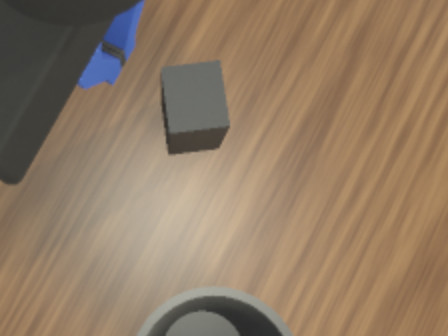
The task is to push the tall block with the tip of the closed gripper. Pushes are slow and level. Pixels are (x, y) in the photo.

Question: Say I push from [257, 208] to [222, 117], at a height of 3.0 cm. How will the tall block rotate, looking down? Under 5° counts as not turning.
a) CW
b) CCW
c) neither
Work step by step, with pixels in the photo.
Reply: In the photo, it goes mostly up.
The center of mass is at [192, 111].
The push's line passes right of the center of mass.
Pushing up, right of the center of mass, turns it counterclockwise.
Answer: b
